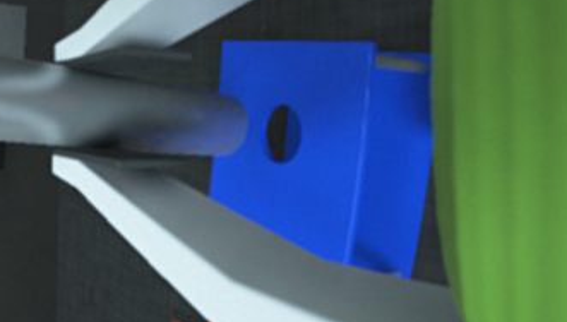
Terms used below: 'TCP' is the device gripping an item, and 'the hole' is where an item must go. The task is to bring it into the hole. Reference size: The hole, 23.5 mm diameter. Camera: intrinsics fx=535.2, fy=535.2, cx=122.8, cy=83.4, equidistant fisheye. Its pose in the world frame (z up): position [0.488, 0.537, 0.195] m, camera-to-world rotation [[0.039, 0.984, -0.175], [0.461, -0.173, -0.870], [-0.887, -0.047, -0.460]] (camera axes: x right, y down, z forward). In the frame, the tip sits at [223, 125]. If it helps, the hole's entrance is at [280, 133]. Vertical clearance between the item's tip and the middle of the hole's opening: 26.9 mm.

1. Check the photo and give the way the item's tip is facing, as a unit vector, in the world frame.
[0.05, -0.19, -0.98]
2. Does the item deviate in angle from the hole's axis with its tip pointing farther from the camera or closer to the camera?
farther
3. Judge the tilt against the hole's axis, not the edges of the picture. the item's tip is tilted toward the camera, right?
no
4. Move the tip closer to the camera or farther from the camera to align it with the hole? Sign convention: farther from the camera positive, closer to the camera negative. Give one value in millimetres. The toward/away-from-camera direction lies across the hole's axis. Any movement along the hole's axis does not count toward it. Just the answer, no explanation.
-1.4
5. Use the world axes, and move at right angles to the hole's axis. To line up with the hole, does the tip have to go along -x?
no
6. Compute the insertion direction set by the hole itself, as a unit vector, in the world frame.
[0.00, 0.00, -1.00]
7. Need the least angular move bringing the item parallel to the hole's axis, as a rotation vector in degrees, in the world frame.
[11, 3, 0]
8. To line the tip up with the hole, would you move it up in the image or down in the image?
down
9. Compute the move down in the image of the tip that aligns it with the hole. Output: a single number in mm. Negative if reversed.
+3.3
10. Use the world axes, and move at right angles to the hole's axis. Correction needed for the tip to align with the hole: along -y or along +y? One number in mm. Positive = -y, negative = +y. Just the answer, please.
-1.0
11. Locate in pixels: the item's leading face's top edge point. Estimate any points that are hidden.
[225, 94]
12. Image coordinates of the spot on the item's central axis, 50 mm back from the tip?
[112, 112]
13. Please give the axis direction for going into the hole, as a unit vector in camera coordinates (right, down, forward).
[0.89, 0.05, 0.46]
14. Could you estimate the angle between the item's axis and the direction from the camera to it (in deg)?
41.4°
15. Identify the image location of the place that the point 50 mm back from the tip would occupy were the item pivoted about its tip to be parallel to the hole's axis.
[96, 123]
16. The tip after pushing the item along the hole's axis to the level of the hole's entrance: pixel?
[277, 125]
